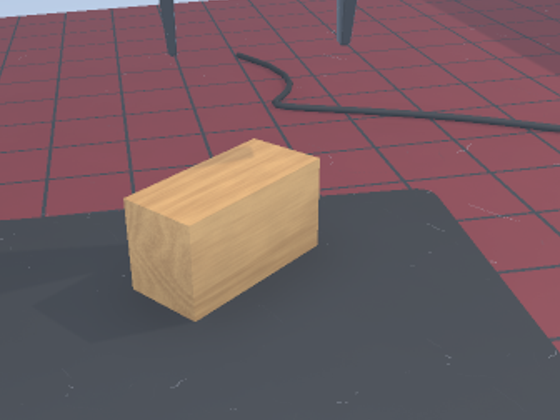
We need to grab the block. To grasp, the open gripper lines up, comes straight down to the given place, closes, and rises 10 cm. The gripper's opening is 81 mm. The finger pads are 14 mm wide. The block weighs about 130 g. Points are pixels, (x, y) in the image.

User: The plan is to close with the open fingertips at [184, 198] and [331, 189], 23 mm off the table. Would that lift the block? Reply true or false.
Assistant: false
